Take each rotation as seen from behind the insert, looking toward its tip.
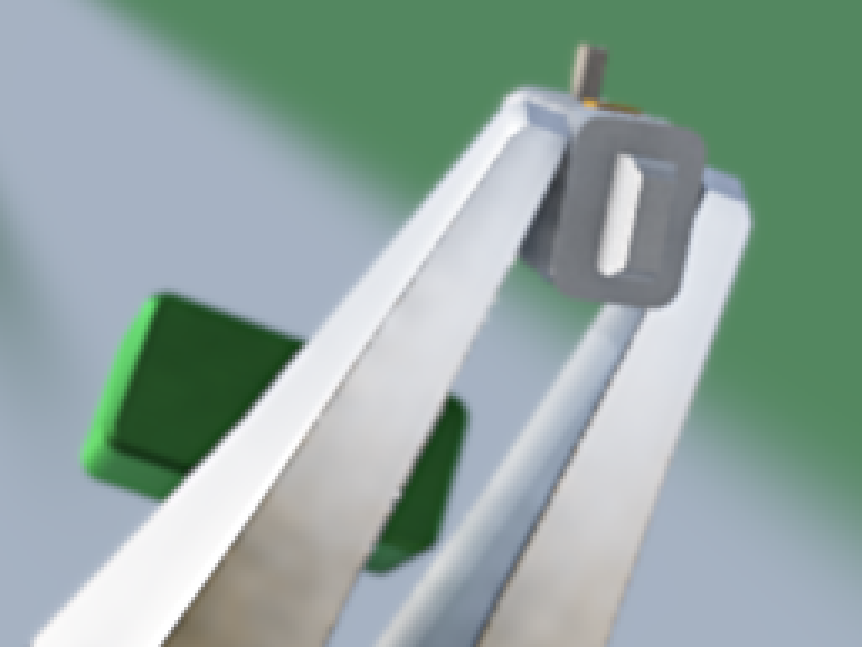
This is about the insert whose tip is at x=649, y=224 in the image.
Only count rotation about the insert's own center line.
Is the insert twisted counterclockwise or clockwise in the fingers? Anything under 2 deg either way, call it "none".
Clockwise
